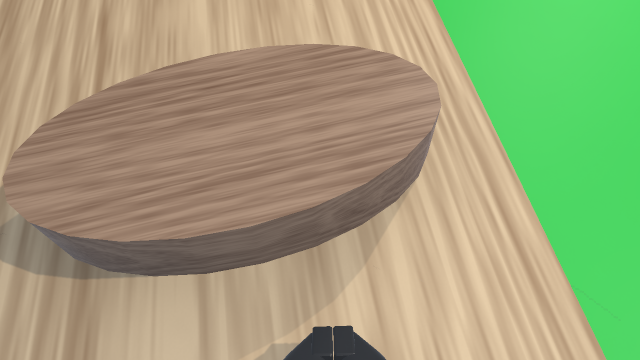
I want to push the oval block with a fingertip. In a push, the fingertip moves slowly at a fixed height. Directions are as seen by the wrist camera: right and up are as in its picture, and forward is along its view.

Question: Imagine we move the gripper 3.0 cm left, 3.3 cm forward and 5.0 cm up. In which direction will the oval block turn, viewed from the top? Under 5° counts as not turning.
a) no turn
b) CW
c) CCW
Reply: a

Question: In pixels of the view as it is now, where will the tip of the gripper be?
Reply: (251, 182)

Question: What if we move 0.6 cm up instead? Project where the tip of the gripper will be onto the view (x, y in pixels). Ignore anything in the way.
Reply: (333, 325)

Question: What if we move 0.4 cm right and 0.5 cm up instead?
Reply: (344, 326)

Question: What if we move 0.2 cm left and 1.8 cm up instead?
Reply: (326, 284)
